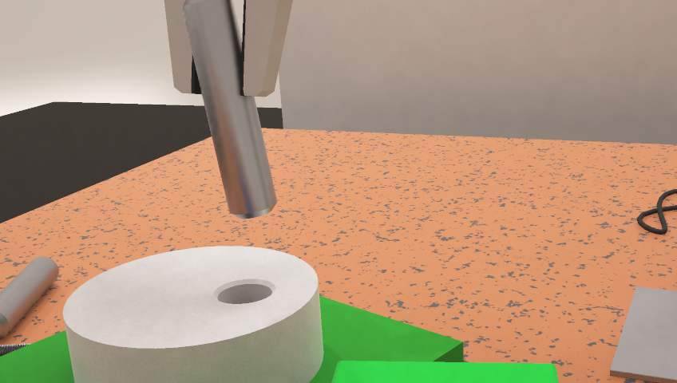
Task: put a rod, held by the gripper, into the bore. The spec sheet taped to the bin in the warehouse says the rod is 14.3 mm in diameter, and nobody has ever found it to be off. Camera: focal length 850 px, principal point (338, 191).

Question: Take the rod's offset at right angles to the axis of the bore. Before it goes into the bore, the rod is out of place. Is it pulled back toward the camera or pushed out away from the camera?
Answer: Pulled back
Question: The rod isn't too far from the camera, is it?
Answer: No, it isn't.
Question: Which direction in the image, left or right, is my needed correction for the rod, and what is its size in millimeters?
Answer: Left, 5.3 mm
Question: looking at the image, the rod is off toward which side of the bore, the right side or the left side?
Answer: the right side
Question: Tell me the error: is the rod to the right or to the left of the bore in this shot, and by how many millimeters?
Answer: To the right, 5.3 millimeters
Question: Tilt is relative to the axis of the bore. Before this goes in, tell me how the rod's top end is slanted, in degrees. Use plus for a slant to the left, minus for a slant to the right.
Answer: +7°
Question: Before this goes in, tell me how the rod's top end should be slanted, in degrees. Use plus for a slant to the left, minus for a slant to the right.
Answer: -7°
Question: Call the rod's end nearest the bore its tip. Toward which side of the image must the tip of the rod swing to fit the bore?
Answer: Left
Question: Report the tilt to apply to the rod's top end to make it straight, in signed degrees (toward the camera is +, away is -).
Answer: +4°
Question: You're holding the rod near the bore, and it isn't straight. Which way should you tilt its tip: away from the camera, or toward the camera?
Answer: away
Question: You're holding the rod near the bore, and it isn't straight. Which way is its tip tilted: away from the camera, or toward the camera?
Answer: toward
